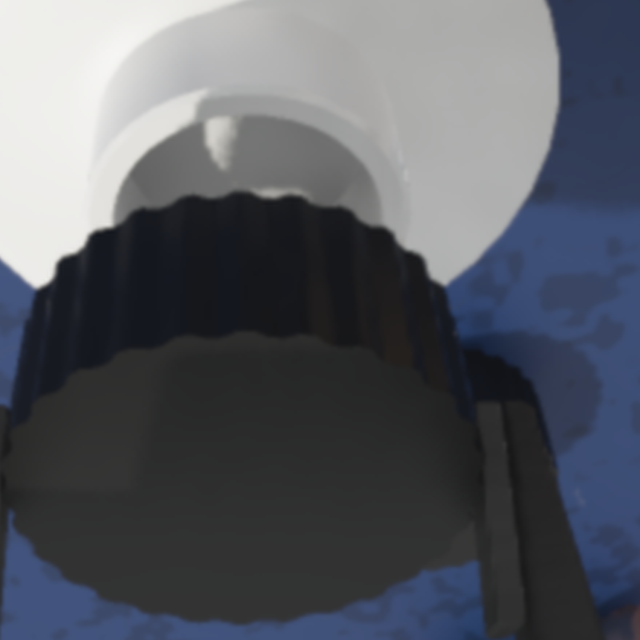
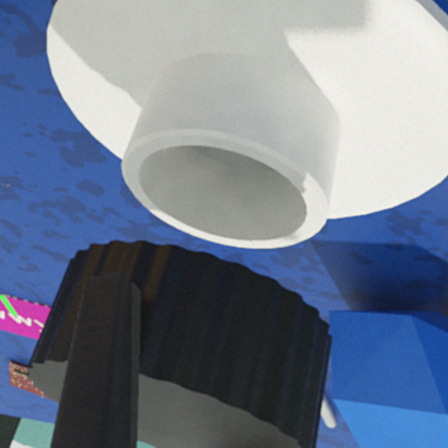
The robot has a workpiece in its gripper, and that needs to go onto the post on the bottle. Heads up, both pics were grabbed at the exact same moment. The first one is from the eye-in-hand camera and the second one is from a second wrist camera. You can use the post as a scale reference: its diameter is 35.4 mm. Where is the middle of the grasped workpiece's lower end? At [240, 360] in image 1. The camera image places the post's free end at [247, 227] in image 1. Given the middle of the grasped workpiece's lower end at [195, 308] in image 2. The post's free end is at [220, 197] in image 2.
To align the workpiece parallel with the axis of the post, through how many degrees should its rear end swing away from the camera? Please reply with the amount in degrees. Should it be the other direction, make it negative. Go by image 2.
0
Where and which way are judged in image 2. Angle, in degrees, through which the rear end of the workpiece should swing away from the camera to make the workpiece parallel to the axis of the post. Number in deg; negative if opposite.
0
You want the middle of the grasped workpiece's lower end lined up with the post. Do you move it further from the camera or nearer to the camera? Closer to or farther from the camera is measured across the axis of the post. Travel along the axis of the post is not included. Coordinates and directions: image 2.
Nearer
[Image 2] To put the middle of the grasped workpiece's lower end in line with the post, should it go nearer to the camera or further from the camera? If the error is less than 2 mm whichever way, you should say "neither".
neither
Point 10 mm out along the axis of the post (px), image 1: [249, 289]
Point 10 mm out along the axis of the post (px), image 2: [205, 249]
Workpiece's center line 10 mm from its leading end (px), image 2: [177, 373]
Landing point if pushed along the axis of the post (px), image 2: [225, 200]
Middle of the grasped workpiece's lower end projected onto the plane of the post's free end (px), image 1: [237, 230]
